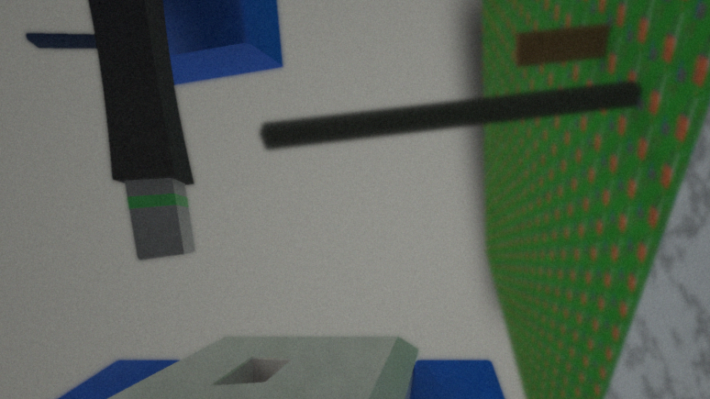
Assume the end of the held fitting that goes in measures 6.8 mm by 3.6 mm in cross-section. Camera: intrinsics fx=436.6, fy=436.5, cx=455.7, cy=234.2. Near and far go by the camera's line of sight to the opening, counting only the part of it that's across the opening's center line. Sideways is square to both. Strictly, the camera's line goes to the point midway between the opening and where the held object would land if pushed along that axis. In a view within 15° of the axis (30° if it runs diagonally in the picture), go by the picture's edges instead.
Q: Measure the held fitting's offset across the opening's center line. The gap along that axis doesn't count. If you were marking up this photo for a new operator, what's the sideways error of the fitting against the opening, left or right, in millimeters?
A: Left, 7.1 mm

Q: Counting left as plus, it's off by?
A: 7.1 mm

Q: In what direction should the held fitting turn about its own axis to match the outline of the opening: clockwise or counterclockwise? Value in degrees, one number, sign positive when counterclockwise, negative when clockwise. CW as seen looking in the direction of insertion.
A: -21

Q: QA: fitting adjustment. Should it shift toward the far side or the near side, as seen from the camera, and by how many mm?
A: Near side, 7.2 mm

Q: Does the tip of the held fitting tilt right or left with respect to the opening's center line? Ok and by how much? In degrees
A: right, 7 degrees

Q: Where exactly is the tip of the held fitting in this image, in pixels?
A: (170, 256)

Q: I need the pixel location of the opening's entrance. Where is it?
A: (256, 369)

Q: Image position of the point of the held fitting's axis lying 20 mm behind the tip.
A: (137, 54)

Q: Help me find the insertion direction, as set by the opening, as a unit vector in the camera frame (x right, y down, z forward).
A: [0.00, 1.00, 0.05]

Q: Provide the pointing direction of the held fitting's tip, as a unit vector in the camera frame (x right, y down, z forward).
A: [0.13, 0.99, 0.05]

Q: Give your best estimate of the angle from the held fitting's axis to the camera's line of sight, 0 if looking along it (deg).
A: 89 degrees

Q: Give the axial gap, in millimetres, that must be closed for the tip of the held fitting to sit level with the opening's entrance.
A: 10.6 mm

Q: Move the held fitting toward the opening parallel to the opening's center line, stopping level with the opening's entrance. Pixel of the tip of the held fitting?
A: (173, 359)

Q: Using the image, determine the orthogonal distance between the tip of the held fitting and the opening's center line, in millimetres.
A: 10.1 mm

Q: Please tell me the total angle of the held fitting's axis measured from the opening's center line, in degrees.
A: 7 degrees
